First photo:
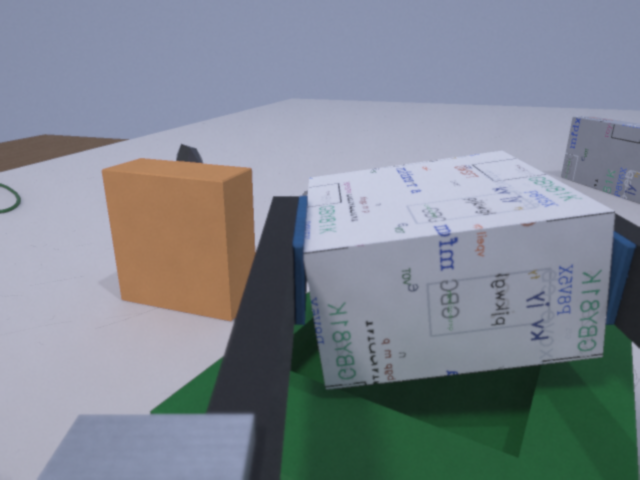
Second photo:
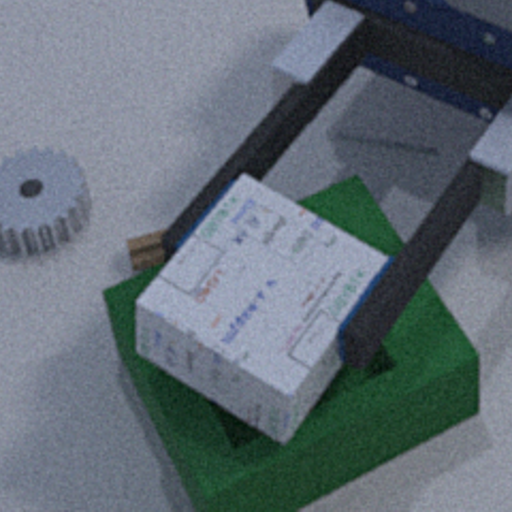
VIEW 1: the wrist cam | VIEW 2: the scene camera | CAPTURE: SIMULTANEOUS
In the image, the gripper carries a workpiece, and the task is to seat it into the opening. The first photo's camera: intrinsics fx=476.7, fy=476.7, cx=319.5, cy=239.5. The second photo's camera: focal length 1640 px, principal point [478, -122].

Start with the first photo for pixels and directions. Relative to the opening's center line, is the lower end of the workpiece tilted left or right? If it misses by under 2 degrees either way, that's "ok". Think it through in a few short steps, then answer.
Lower end at [432, 305]
30 mm back along its center line: [425, 201]
If it were straight, that would be at [443, 200]
The difference has a component of 18.0 px left
At about 4.07 px/mm, that's 18.0 / 4.07 = 4.4 mm
Its back end leans asin(4.4 / 30) = 8° that way, so its lower end points right
=> right

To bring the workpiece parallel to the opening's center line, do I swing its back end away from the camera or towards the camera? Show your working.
Lower end at [432, 305]
30 mm back along its center line: [425, 201]
If it were straight, that would be at [443, 200]
The difference has a component of 1.4 px towards the camera
At about 1.09 px/mm, that's 1.4 / 1.09 = 1.3 mm
Its back end leans asin(1.3 / 30) = 2° that way, so its lower end points away from the camera
=> away

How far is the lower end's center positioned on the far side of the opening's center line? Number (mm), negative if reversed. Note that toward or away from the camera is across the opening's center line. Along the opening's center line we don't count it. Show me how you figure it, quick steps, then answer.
The first photo: lower end at [432, 305], opening at [419, 337]
The second photo: lower end at [261, 330], opening at [278, 339]
Let g be the gap along the axis, d the offset away from the first photo's camera, and s the offset to the right in the first photo
s ≈ 2.5 mm
In the first photo it looks 9.2 mm out along the axis: 0.85 g + 0.53 d - 0.01 s = 9.2
In the second photo it looks -5.2 mm across the axis (right is positive): -0.83 d - 0.56 s = -5.2
Solving: g = 8.0 mm, d = 4.6 mm
=> 4.6

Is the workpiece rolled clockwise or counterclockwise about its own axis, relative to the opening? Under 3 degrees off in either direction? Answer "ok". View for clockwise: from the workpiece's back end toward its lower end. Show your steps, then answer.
Across its lower end, its midline runs from [324, 318] to [541, 291]
Matched to the opening, that would run from [337, 291] to [551, 322]
So it's rolled about 30° counterclockwise
=> counterclockwise
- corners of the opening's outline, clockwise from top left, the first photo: [262, 360], [365, 272], [552, 318], [518, 458]
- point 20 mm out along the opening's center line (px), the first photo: [426, 271]
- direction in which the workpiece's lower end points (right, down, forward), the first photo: [0.14, 0.92, 0.36]
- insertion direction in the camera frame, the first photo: [-0.01, 0.93, 0.36]
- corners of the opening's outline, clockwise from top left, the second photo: [162, 312], [317, 239], [397, 366], [234, 450]
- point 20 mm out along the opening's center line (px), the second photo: [273, 305]
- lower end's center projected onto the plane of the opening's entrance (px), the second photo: [263, 343]
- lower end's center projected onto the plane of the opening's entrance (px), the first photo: [429, 330]
